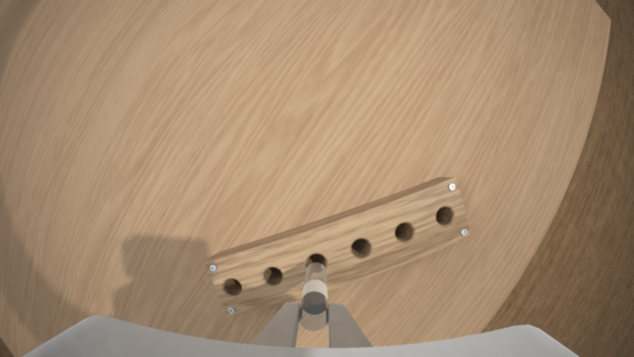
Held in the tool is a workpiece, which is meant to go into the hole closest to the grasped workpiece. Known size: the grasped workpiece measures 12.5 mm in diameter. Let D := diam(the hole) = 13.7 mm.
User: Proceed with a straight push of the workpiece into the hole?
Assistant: Yes. It's lined up and straight, so guide it straight in.
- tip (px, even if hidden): (316, 271)
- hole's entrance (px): (316, 263)
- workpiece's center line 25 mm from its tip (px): (315, 285)
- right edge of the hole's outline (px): (326, 264)
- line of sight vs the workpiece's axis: 19 degrees
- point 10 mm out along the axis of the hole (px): (316, 268)
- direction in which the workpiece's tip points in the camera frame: [0.01, -0.01, 1.00]
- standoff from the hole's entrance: 18 mm
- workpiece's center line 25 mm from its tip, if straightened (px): (315, 285)
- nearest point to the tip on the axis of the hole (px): (316, 271)
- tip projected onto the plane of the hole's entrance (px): (316, 263)
